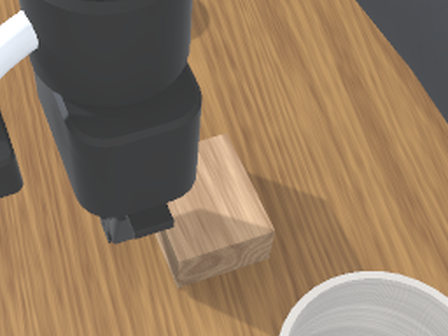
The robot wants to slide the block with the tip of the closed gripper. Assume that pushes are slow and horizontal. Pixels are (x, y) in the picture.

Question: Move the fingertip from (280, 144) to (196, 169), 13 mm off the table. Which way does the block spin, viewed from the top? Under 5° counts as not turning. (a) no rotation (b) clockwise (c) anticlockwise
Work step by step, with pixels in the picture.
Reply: In the picture, it goes mostly left.
The center of mass is at (202, 209).
The push's line passes above the center of mass.
Pushing left, above the center of mass, turns it counterclockwise.
Answer: c
